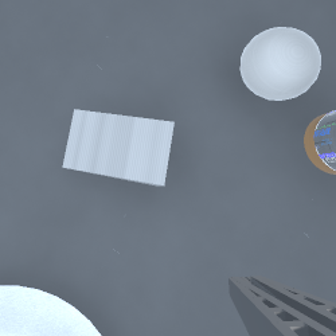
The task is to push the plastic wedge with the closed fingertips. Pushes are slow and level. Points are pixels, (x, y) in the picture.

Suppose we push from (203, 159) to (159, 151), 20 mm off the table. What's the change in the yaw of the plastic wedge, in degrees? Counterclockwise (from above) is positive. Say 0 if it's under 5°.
0
